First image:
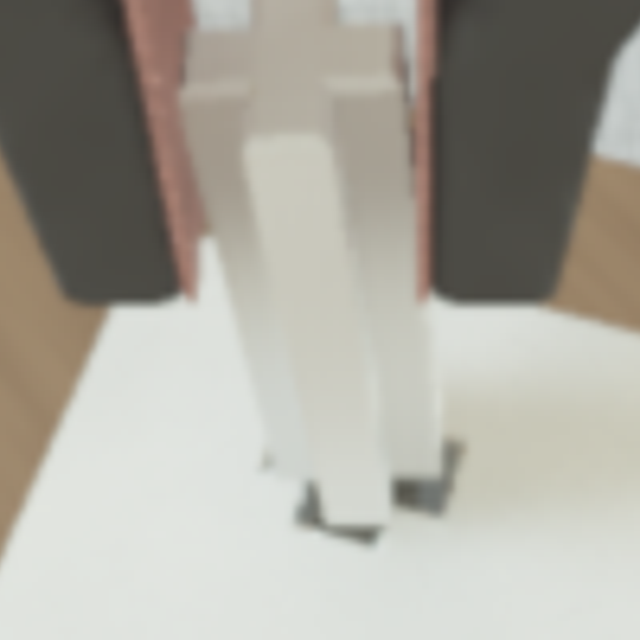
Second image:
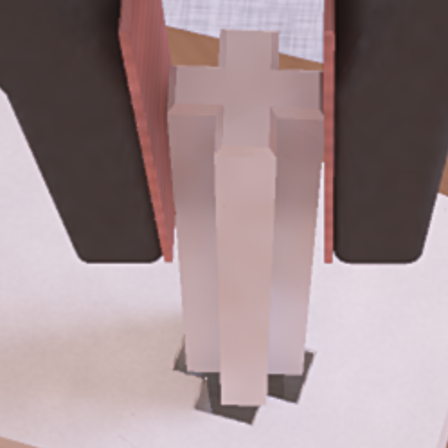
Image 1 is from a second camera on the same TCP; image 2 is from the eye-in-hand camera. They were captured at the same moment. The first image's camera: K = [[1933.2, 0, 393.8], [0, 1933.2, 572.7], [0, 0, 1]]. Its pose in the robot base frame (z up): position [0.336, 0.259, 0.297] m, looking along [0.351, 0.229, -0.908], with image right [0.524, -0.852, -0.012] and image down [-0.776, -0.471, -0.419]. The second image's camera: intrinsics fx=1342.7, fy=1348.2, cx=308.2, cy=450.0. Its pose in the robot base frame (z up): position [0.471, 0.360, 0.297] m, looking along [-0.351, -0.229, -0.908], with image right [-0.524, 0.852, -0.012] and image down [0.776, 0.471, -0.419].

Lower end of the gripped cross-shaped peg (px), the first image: (360, 454)
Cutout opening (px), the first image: (364, 454)
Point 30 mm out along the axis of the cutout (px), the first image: (353, 269)
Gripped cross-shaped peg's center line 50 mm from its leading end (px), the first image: (296, 91)
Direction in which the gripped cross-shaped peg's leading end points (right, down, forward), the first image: [0.07, 0.43, 0.90]
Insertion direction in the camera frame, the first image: [0.01, 0.42, 0.91]
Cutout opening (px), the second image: (243, 360)
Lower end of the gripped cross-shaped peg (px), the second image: (245, 356)
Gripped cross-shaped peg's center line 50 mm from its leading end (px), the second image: (247, 113)
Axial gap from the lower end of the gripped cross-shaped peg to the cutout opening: 0.6 mm
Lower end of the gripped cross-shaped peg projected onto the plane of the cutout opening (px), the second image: (245, 358)
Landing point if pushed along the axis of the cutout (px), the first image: (361, 457)

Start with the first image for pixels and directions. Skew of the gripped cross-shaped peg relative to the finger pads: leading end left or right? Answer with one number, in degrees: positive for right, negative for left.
3

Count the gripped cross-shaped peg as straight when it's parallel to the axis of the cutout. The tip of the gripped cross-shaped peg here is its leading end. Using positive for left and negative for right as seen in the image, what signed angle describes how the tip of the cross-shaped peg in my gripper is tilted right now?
-3°

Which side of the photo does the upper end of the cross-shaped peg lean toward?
The left.

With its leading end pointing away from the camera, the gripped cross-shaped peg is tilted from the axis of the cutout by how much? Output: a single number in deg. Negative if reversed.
-1

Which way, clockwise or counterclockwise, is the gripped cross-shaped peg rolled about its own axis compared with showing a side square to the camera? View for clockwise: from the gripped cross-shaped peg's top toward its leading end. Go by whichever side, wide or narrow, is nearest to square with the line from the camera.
Clockwise

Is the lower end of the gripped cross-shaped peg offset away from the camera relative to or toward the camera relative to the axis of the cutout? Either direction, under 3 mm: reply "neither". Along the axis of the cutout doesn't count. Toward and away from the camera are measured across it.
neither

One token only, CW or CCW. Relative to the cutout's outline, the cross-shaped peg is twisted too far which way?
CCW

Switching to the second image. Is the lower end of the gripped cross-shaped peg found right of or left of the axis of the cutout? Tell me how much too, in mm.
Right, 0.3 mm

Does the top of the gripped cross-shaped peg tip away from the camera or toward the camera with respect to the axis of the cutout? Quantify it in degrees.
Toward, 1°

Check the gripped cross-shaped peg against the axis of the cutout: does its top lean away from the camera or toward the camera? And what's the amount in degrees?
Toward, 1°
